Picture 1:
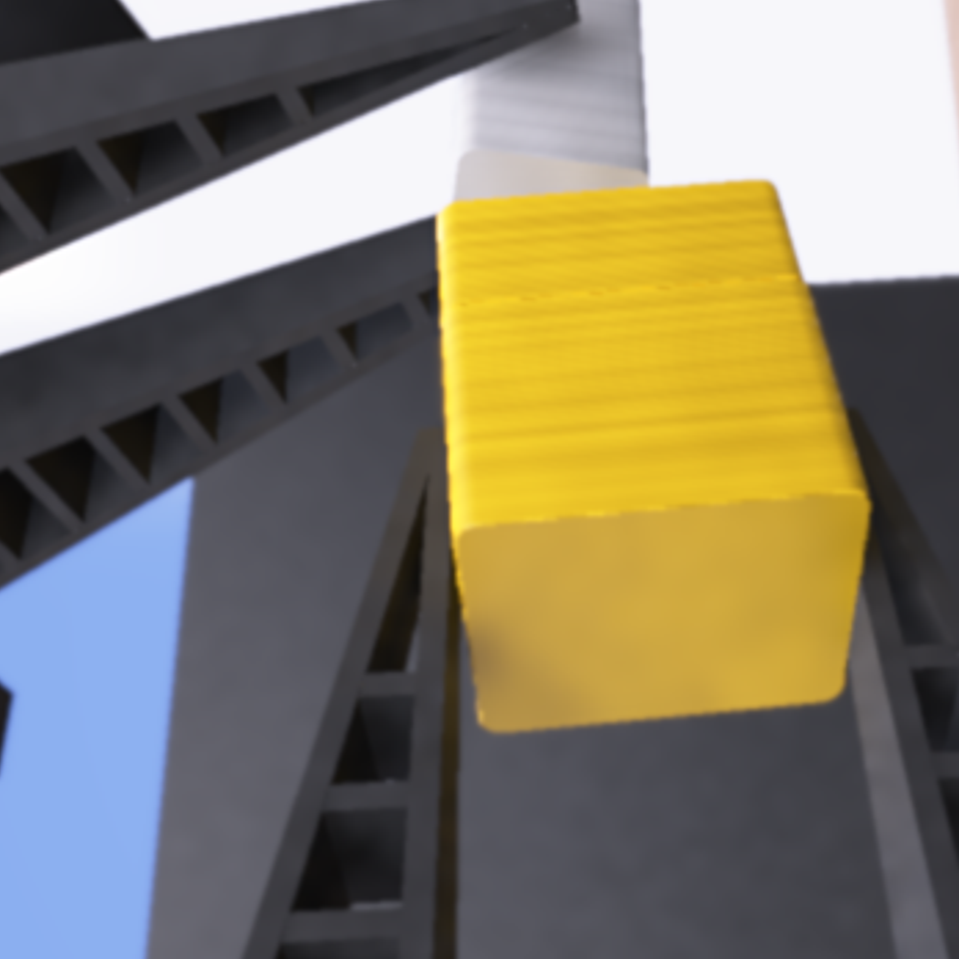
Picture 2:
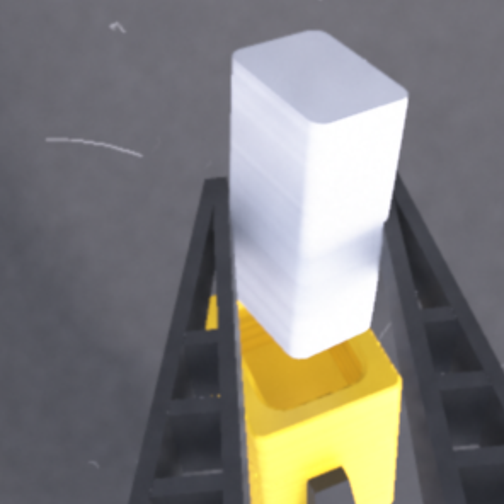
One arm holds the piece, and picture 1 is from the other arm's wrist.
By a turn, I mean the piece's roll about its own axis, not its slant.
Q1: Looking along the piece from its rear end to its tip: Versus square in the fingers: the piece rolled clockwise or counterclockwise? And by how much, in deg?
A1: Counterclockwise, 30 degrees

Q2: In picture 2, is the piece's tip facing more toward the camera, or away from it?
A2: Away

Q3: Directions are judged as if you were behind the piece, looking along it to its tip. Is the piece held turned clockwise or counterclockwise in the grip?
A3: Counterclockwise

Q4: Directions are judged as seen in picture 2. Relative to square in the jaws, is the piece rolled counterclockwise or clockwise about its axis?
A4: Counterclockwise

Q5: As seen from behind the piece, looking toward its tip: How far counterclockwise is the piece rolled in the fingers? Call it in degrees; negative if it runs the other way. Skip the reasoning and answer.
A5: 30
